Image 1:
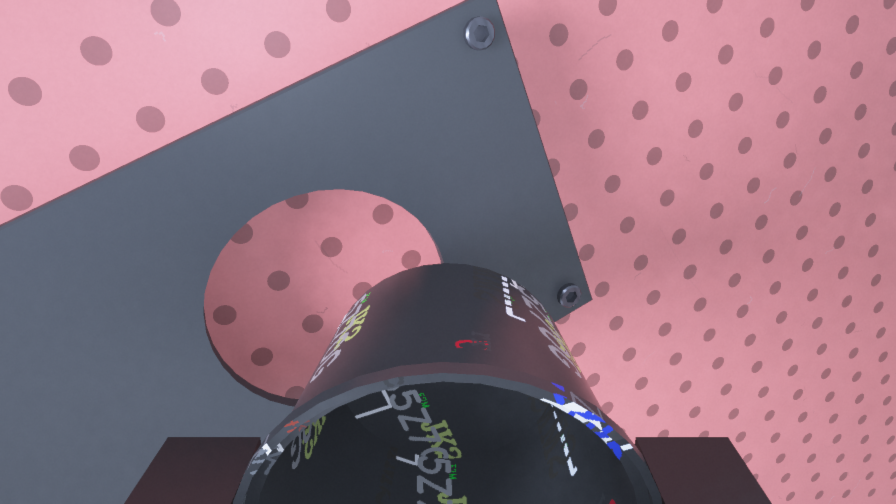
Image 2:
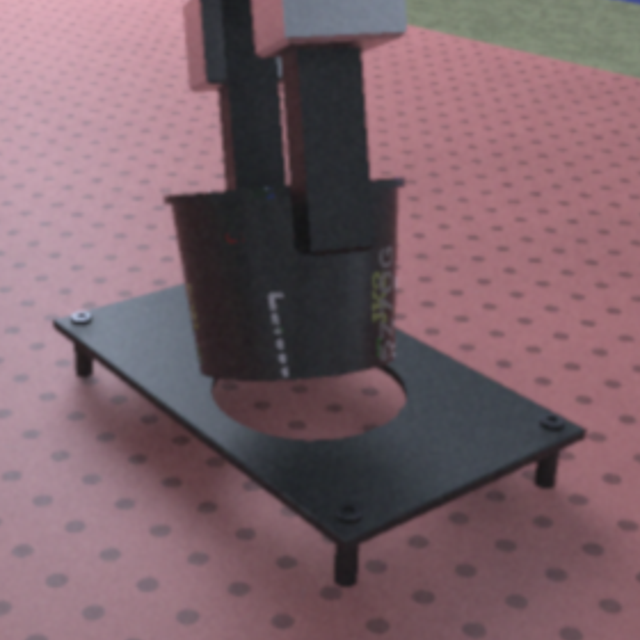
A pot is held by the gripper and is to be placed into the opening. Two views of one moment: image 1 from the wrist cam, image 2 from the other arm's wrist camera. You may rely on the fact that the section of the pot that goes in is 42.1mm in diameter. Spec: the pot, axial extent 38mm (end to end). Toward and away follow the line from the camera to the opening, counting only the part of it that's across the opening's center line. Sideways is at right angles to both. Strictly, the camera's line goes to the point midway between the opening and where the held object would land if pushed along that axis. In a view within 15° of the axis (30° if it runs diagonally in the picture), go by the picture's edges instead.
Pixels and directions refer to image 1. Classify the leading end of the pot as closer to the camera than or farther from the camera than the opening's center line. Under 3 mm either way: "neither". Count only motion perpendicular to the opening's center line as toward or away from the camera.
Farther

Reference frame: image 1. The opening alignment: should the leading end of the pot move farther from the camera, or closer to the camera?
Closer

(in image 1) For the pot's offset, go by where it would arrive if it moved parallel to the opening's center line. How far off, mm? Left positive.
-13.3 mm

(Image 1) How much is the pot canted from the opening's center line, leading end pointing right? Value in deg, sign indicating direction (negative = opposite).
19

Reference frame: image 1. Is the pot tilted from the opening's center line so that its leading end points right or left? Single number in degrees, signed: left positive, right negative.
-19
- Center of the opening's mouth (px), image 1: (334, 306)
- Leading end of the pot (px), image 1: (447, 368)
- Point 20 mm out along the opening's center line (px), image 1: (355, 361)
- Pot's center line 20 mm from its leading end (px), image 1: (447, 445)
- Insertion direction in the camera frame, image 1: [-0.34, -0.36, 0.87]
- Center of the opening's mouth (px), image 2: (308, 388)
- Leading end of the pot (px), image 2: (297, 364)
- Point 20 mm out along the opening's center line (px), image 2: (310, 311)
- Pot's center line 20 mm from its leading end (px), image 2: (290, 272)
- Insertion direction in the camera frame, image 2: [-0.01, 0.91, 0.42]
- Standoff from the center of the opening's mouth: 16.2 mm
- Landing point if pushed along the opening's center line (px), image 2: (295, 428)
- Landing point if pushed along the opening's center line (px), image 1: (420, 326)

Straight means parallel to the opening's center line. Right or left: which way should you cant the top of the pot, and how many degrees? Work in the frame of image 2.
Right, 6 degrees

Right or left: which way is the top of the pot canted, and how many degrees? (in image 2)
Left, 6 degrees
